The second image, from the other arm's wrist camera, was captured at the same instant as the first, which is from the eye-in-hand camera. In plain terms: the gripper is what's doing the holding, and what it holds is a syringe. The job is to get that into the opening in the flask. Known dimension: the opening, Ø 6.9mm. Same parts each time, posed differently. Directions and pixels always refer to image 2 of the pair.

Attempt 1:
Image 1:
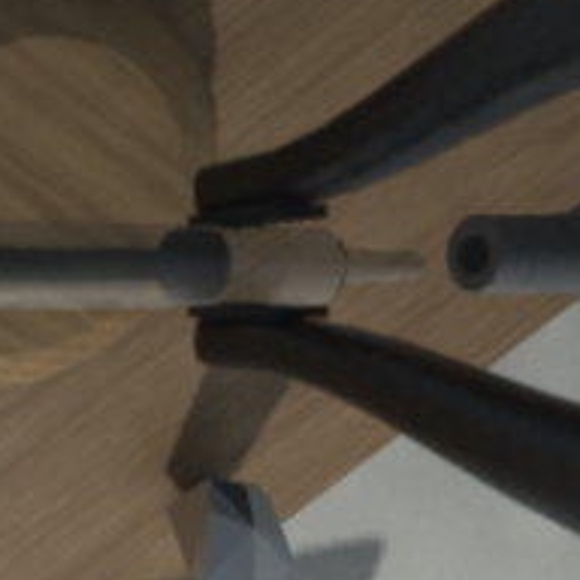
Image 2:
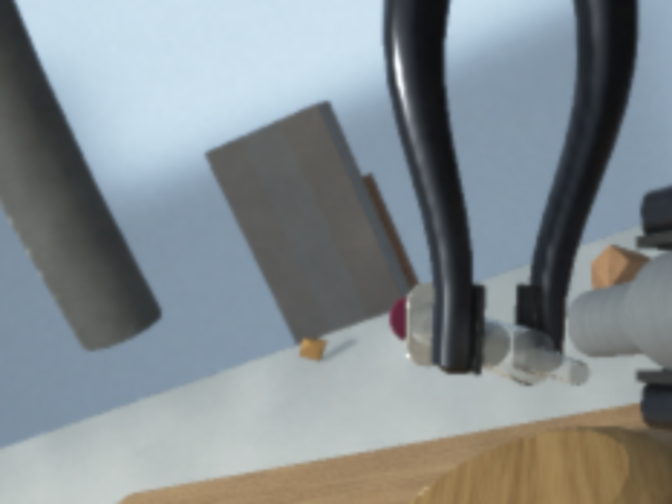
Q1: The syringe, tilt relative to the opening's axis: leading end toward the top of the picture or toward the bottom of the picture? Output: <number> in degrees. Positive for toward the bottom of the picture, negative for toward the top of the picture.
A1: 11
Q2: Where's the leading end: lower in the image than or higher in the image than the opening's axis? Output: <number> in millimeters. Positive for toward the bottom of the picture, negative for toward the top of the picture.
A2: 9
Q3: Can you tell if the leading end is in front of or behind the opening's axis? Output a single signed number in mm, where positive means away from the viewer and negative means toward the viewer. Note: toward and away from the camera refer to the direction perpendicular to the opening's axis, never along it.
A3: -2
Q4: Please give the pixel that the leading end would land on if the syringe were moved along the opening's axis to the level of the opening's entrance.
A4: (589, 373)

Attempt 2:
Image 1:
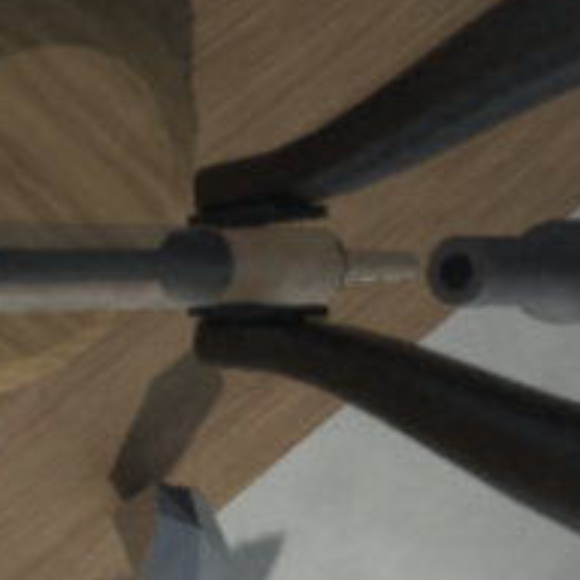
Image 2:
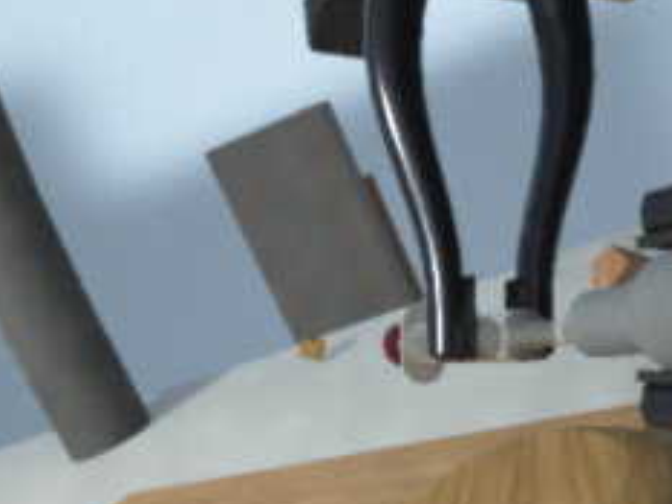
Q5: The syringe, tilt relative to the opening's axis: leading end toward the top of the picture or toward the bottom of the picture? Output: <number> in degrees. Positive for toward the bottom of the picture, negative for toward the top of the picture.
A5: 2
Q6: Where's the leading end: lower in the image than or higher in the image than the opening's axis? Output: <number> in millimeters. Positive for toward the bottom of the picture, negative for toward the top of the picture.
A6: 1
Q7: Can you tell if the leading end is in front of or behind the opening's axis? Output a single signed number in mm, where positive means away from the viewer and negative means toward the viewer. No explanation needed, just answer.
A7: 1
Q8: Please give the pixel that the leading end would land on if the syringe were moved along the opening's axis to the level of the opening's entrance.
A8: (599, 327)

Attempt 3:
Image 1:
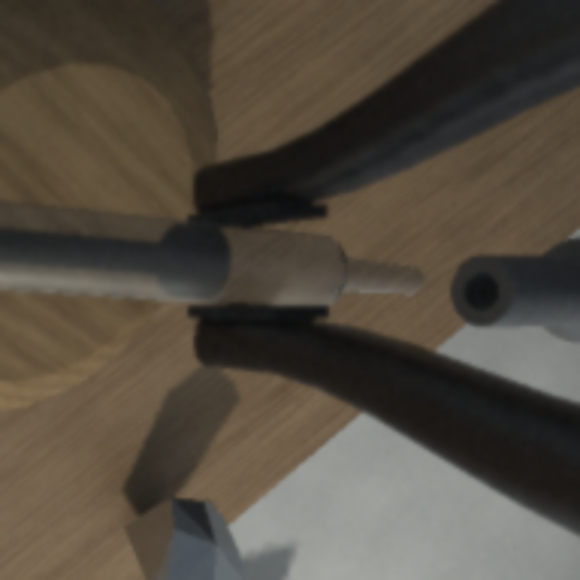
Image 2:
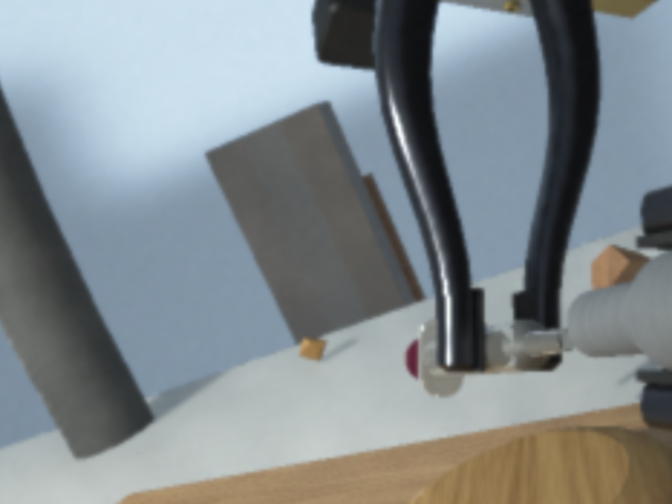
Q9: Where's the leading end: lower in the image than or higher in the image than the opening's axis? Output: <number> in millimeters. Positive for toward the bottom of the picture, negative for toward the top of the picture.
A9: 2
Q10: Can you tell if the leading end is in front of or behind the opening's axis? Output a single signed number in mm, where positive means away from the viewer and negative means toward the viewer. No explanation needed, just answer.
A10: 2
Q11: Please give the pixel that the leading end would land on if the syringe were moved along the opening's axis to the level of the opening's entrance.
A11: (604, 335)

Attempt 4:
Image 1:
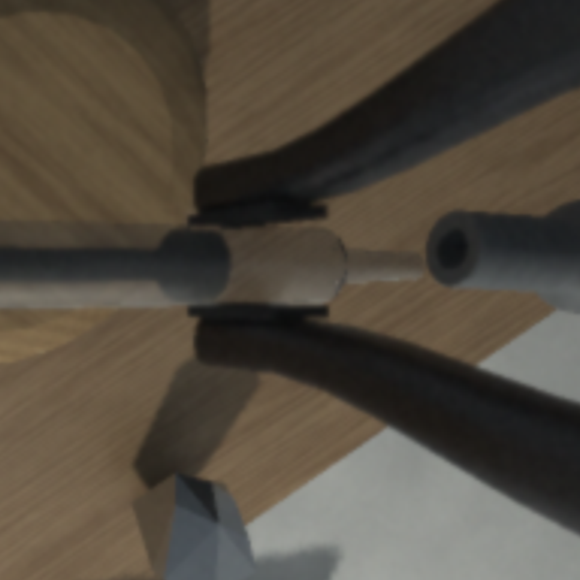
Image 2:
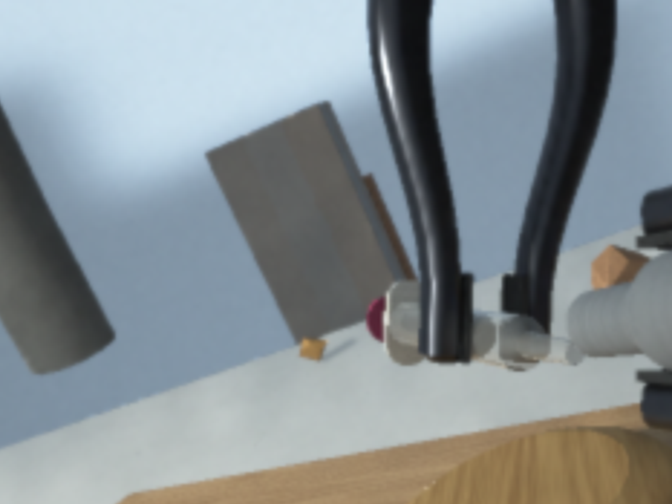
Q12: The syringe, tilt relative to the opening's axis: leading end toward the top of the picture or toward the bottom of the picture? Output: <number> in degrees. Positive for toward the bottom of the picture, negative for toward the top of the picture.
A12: 9
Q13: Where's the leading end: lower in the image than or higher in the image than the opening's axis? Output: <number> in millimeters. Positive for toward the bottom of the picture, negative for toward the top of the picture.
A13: 5
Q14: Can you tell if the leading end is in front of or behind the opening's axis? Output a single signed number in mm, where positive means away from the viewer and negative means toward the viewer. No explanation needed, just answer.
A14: -3
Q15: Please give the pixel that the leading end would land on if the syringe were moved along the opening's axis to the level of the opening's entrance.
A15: (583, 352)
